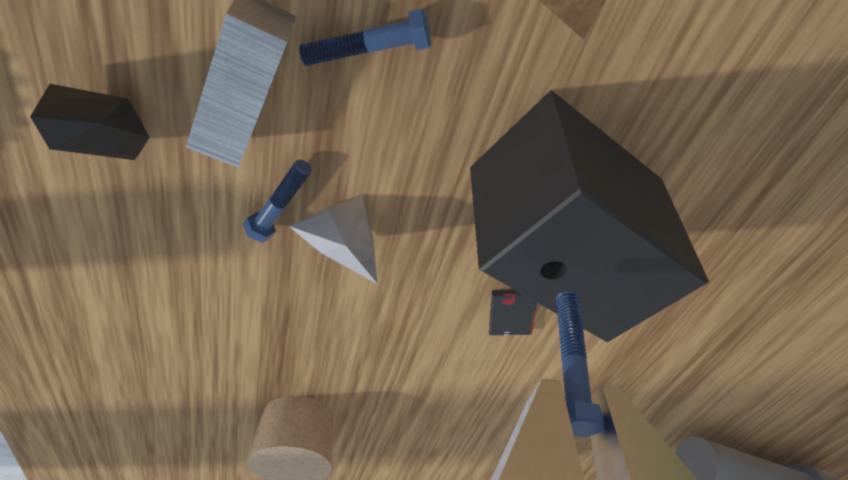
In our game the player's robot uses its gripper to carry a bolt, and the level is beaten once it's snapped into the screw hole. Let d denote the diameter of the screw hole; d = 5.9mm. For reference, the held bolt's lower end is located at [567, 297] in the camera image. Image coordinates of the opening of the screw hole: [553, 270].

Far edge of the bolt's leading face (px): [569, 303]
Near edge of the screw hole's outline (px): [551, 261]
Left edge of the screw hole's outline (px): [540, 273]
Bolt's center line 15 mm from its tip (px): [574, 361]
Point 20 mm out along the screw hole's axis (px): [569, 345]
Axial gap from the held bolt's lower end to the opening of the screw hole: 7.8 mm
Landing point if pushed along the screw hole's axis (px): [561, 270]
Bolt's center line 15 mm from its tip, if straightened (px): [581, 357]

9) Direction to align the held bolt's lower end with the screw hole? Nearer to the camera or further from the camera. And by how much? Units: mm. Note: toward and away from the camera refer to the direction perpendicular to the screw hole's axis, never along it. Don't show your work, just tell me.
Nearer, 0.5 mm

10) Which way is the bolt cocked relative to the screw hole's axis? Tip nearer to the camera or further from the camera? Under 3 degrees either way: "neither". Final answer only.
Nearer

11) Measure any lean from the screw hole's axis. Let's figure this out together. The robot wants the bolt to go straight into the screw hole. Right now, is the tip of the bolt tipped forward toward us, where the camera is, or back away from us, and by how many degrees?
Forward toward us, 5 degrees.

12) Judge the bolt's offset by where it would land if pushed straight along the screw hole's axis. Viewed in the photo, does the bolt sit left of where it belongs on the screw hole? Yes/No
No

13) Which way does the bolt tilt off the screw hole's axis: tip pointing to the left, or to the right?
Right

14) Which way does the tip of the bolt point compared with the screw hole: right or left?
Right
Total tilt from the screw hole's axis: 7 degrees
